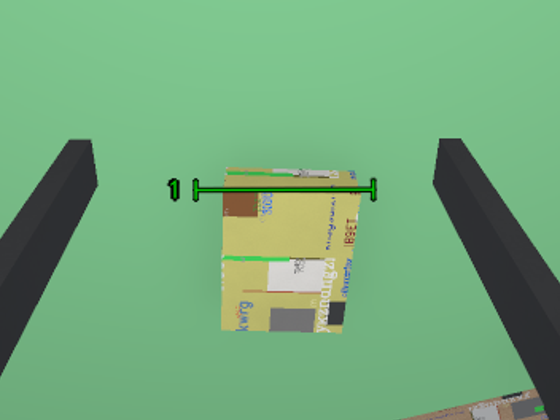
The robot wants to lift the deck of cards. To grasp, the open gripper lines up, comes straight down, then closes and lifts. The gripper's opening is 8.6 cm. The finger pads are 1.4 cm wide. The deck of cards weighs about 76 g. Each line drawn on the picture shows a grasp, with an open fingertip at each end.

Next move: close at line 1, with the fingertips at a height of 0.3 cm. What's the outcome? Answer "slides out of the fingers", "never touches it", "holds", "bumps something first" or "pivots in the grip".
holds
